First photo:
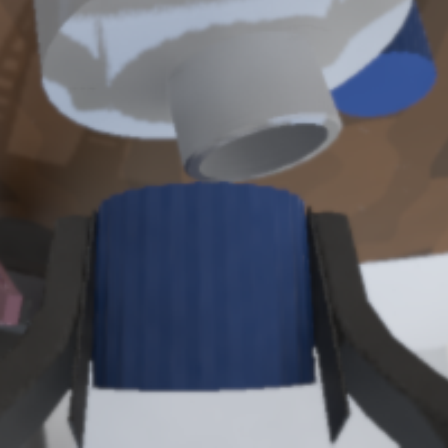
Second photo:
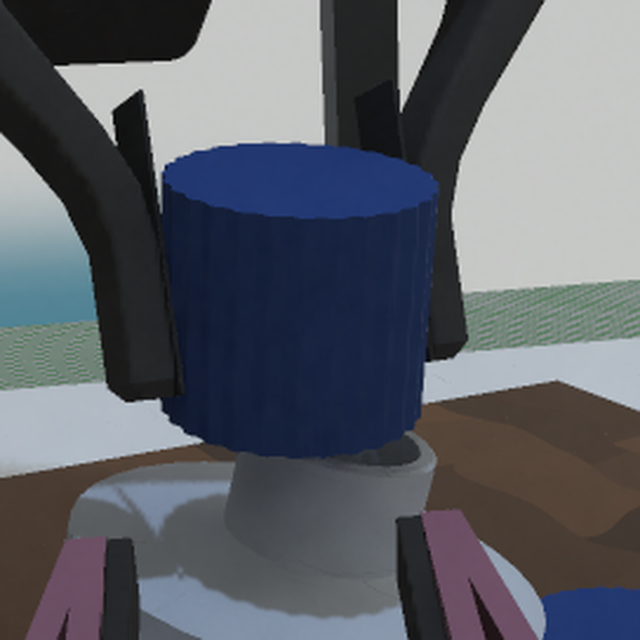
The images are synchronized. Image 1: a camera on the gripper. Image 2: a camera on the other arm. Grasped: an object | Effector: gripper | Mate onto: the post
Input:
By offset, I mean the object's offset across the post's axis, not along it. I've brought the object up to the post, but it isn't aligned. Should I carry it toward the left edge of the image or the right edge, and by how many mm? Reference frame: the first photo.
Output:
The right edge, 12.0 mm
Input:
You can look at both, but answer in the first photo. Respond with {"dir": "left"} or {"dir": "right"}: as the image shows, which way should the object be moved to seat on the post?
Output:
{"dir": "right"}
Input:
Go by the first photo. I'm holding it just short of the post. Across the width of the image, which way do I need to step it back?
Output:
To the right.
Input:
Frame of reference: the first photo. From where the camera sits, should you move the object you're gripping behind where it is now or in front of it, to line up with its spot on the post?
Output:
In front
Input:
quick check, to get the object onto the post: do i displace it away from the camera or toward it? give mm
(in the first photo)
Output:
toward the camera, 3.3 mm
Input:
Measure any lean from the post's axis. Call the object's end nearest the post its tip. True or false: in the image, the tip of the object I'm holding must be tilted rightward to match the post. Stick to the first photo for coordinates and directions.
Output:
False
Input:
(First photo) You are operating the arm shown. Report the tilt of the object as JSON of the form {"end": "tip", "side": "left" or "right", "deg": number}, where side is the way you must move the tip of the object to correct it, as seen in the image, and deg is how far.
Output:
{"end": "tip", "side": "left", "deg": 12}
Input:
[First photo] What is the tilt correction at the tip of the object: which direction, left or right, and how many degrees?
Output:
Left, 12°
